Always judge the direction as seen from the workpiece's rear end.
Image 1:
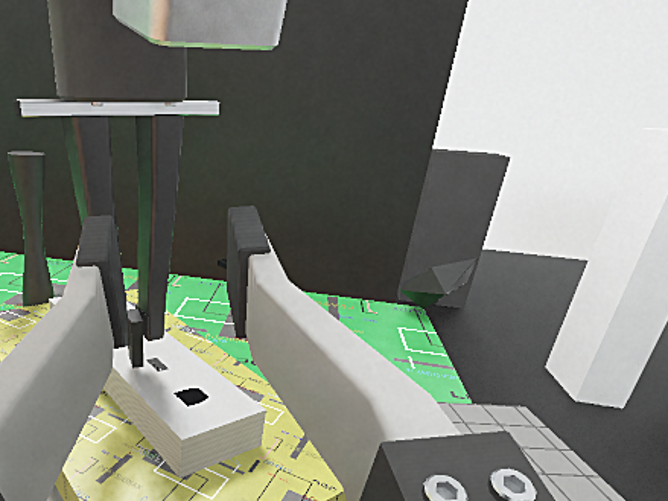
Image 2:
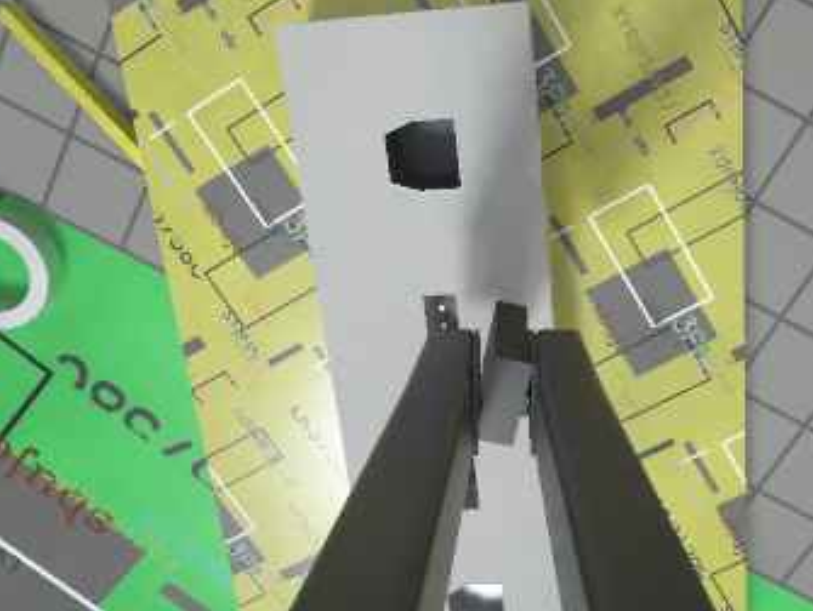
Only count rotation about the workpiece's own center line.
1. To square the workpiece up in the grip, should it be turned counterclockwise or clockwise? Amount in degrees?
Counterclockwise, 12°
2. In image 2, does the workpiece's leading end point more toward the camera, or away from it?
Away
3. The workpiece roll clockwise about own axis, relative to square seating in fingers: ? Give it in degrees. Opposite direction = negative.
12
